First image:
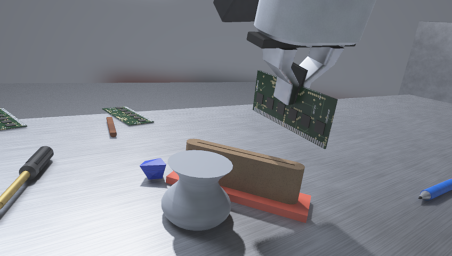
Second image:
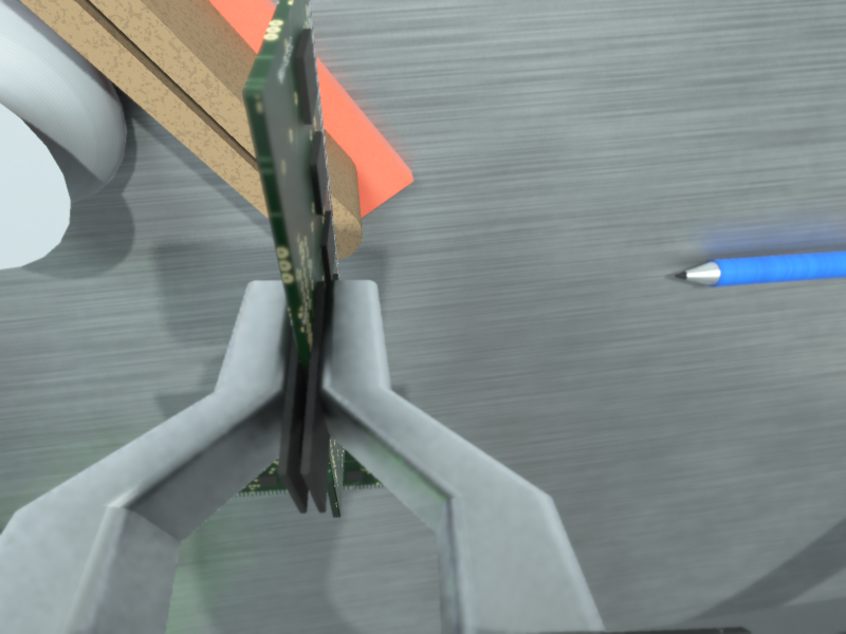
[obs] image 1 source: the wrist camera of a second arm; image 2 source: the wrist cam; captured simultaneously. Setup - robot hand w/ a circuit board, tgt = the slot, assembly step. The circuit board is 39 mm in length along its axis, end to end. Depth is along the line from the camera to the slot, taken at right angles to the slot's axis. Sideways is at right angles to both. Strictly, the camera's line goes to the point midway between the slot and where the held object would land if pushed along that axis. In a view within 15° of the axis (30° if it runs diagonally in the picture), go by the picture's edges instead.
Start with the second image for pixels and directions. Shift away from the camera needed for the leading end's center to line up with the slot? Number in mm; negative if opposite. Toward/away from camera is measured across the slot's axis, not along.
-5
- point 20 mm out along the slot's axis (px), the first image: [246, 130]
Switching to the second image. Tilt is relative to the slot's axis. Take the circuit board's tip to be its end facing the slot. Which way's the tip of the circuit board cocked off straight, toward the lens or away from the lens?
Toward
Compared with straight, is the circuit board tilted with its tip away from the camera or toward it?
It's tilted with its tip toward the camera.
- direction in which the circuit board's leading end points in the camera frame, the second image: [-0.04, -0.73, 0.68]
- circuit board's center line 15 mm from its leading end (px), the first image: [287, 110]
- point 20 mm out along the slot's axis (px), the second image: [161, 140]
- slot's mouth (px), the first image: [243, 153]
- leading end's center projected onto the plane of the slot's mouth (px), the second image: [329, 160]
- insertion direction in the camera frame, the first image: [-0.11, 0.95, 0.30]
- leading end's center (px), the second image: [330, 225]
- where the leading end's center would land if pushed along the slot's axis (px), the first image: [279, 155]
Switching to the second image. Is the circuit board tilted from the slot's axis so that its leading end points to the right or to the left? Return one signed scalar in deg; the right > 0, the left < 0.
3
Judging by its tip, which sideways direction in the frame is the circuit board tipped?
Right
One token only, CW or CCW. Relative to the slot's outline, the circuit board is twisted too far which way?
CW
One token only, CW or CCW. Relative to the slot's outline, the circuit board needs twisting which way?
CCW
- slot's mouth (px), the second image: [183, 95]
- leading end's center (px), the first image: [284, 127]
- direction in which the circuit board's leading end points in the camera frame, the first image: [-0.08, 0.91, 0.40]
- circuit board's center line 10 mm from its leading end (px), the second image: [326, 259]
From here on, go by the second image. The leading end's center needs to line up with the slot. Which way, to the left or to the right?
left
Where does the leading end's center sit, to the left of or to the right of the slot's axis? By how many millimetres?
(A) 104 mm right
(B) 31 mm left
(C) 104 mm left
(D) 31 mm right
D
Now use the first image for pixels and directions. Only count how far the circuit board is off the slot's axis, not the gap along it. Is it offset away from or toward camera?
Away
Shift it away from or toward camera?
Toward
